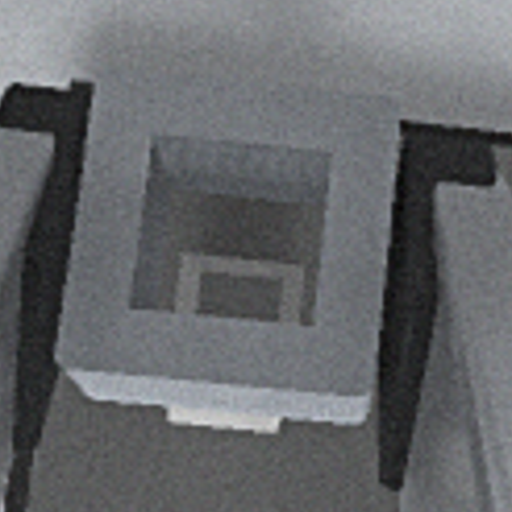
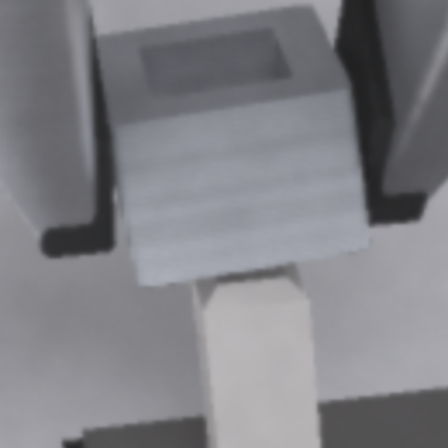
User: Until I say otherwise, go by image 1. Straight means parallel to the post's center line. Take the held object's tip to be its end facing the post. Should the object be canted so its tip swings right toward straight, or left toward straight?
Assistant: Left
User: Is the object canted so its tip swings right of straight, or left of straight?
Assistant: Right
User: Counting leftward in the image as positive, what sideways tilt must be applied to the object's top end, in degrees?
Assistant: -4°
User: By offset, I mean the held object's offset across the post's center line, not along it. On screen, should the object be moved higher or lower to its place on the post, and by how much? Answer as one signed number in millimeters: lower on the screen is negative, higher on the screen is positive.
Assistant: -3 mm
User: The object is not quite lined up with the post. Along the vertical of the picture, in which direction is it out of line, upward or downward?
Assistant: Upward
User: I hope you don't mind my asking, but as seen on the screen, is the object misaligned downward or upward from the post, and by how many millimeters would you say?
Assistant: Upward, 3 mm
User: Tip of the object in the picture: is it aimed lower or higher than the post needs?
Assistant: higher
